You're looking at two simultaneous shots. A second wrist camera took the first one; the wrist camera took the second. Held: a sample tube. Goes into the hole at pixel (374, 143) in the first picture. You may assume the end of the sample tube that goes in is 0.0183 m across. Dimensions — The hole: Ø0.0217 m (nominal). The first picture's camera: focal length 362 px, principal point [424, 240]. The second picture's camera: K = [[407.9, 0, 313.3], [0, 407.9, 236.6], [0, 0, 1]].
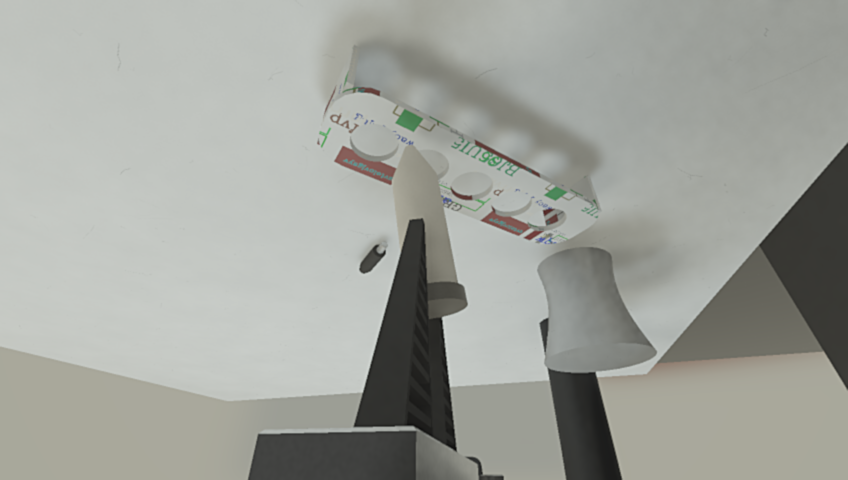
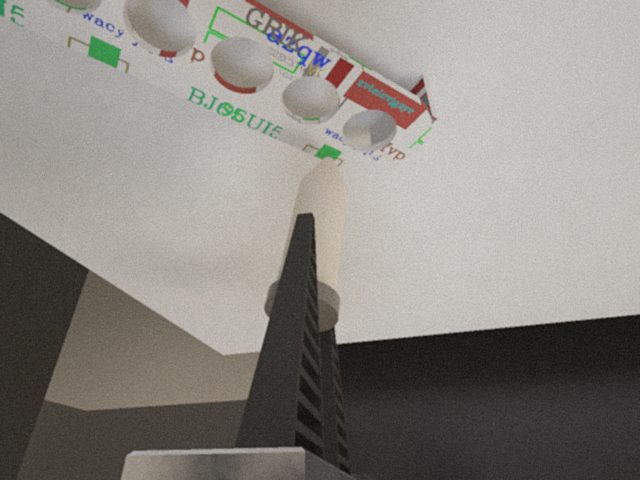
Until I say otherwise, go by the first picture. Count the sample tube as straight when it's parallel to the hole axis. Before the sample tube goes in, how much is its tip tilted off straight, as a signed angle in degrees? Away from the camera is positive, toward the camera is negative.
-5°

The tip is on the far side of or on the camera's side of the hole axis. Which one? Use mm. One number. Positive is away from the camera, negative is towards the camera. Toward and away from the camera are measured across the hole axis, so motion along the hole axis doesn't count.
-8.3

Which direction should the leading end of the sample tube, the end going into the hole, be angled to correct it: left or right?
right

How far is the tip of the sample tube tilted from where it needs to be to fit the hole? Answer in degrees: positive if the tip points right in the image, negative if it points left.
-9°

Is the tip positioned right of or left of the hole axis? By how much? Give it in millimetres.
right, 15.3 mm

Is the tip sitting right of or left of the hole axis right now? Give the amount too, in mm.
right, 15.3 mm

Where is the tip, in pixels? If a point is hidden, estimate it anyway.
[409, 148]

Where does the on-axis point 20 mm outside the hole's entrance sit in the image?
[370, 176]

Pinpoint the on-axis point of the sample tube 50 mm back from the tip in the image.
[426, 257]

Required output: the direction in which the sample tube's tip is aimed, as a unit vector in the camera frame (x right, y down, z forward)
[-0.14, -0.88, 0.45]

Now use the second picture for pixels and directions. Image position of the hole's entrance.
[369, 131]

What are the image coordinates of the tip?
[328, 161]

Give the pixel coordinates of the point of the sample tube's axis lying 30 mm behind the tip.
[318, 216]

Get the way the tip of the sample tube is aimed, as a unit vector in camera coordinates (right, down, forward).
[0.14, -0.76, 0.64]

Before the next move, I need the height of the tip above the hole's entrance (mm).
10.1 mm

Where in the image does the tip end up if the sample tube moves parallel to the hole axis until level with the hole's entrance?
[328, 143]

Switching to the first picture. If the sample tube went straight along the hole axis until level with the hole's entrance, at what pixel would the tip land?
[410, 132]

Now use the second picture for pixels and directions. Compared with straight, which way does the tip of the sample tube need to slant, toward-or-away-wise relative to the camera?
Toward the camera

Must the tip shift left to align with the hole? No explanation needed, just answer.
no
